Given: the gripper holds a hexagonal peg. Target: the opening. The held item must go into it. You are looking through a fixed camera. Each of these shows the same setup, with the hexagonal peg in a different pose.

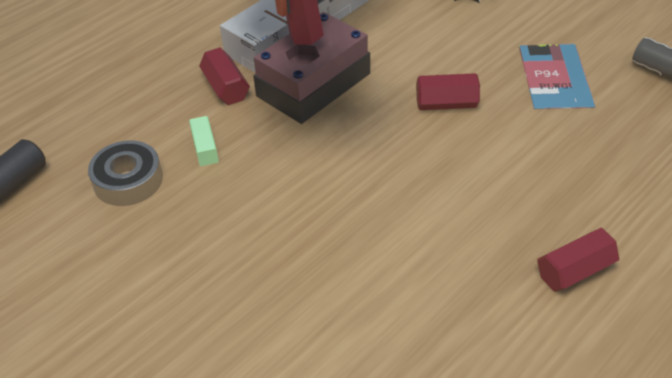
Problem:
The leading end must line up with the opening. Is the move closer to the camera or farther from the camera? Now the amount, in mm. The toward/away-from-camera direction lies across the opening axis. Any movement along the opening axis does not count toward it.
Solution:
closer, 5.7 mm
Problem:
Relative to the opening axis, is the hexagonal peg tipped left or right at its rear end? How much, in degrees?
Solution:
left, 6.9 degrees
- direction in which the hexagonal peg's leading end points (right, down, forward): [0.15, 0.72, 0.68]

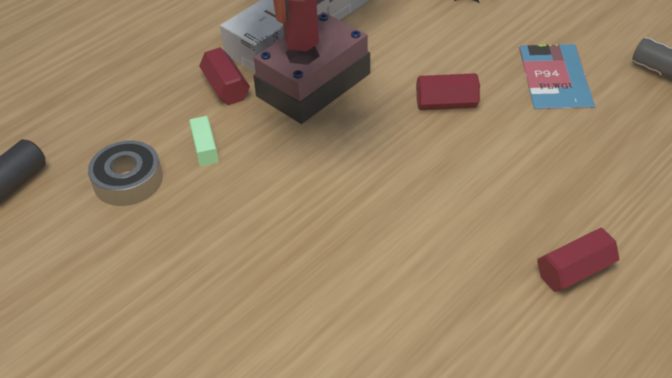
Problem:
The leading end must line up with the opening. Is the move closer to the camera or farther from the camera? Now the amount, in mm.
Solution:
0.0 mm
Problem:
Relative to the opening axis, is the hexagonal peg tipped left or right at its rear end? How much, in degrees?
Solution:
0.0 degrees
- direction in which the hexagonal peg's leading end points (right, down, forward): [0.03, 0.69, 0.73]
